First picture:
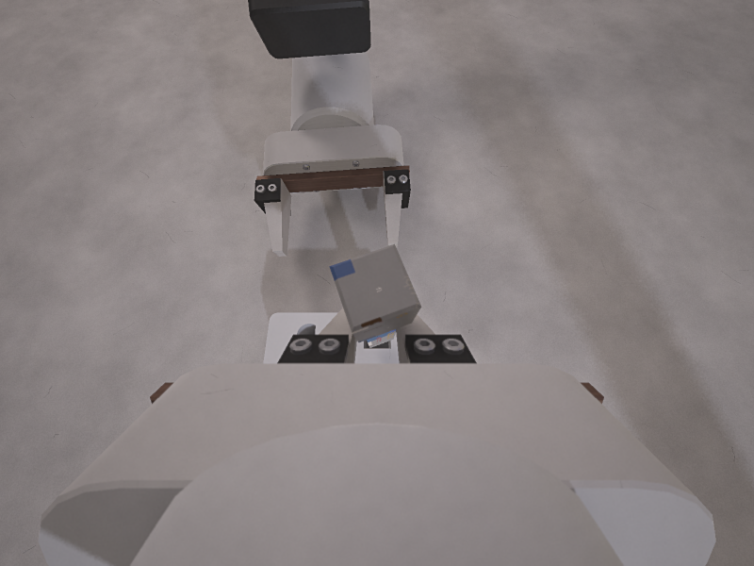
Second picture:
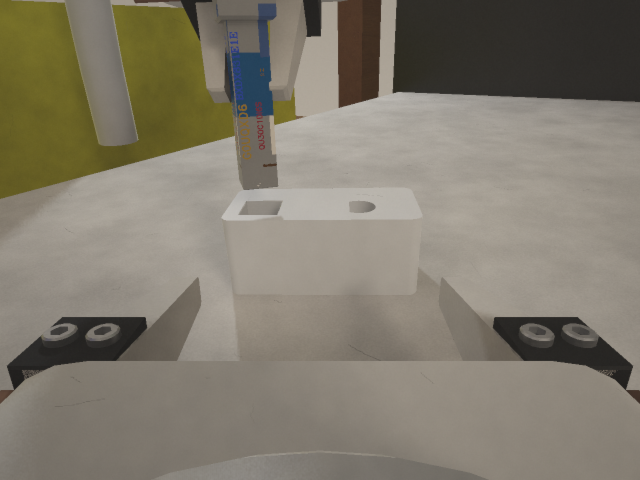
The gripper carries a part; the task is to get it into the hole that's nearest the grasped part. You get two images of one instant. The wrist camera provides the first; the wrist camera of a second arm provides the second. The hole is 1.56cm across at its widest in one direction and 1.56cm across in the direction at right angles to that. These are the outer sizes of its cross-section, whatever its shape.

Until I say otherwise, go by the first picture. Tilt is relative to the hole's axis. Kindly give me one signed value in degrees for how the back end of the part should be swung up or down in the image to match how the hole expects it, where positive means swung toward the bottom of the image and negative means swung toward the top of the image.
-2°
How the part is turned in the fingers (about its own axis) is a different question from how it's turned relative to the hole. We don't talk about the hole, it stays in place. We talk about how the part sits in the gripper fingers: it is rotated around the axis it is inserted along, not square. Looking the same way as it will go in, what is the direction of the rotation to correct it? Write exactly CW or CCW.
CW
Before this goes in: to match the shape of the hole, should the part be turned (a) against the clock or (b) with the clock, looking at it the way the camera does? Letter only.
b
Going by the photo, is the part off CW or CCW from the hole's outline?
It's off 20° CCW.
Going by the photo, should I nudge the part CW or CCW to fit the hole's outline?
Nudge it 20° CW.
